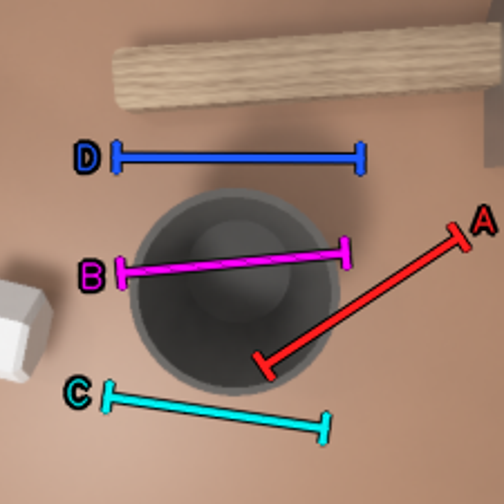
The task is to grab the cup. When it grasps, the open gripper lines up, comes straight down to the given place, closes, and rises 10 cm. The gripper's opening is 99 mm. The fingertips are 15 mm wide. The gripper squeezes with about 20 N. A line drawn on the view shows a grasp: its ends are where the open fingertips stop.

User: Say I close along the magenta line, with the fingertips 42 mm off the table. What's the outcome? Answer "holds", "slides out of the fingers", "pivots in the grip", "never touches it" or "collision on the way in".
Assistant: holds
